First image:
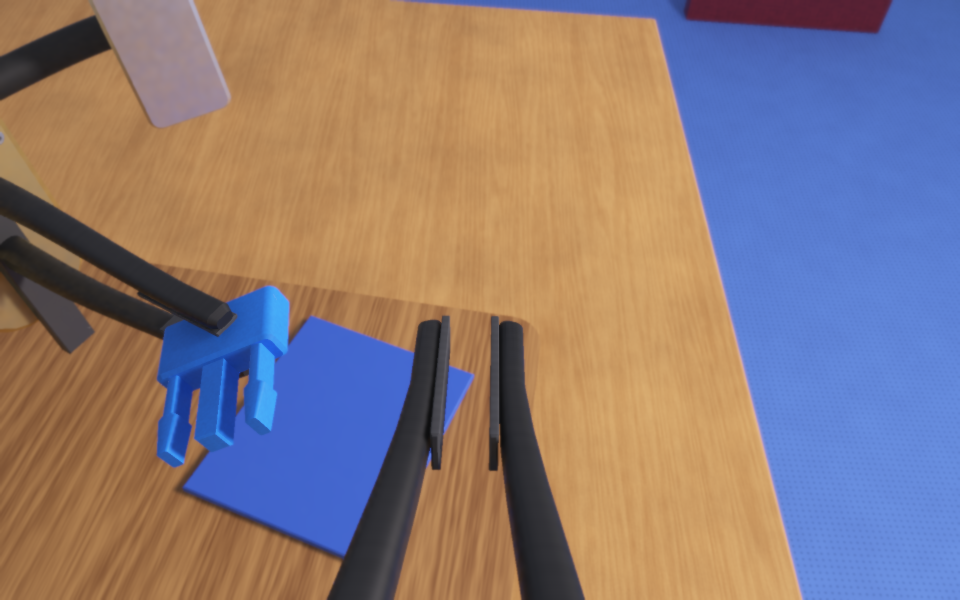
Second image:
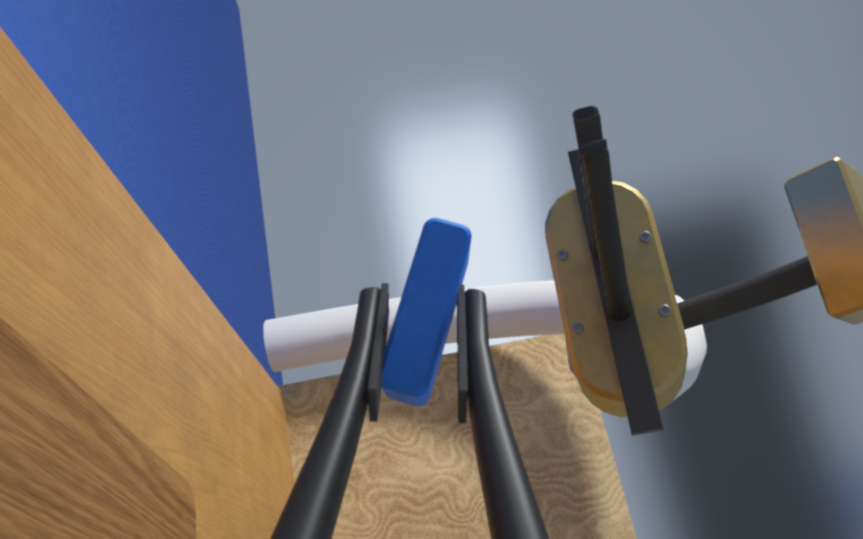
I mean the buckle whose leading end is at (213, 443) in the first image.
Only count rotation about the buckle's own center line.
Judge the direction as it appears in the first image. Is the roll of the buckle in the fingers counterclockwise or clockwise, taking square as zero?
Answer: Counterclockwise

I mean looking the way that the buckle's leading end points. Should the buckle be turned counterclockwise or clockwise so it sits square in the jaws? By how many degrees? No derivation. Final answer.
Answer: 15 degrees counterclockwise
